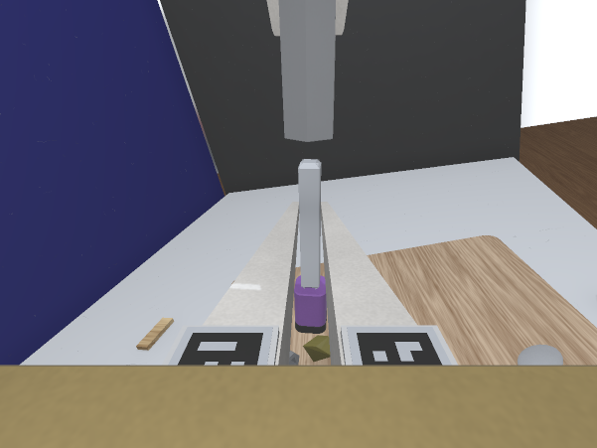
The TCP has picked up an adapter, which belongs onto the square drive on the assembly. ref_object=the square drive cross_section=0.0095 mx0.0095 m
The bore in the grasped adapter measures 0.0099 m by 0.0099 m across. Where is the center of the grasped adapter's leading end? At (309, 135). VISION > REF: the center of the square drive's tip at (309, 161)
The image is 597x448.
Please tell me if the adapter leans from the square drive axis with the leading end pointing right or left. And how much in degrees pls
0°
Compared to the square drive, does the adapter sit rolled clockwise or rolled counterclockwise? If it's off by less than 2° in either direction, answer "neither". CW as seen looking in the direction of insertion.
neither
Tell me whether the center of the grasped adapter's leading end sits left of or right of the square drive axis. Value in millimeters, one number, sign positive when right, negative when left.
0
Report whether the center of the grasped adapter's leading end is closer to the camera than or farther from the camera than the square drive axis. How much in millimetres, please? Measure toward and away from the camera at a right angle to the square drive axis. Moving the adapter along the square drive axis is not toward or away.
0 mm
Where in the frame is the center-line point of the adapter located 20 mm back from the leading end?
(309, 85)
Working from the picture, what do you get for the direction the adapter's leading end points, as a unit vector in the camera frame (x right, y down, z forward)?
[0.01, 0.90, 0.44]
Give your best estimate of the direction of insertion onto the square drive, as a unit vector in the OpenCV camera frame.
[0.01, 0.90, 0.44]
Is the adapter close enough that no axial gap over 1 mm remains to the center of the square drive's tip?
no
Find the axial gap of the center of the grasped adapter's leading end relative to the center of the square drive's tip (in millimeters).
11
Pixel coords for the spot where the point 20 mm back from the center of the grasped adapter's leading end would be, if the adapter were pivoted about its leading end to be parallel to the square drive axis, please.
(309, 85)
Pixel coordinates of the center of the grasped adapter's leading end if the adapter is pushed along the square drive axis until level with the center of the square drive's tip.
(309, 160)
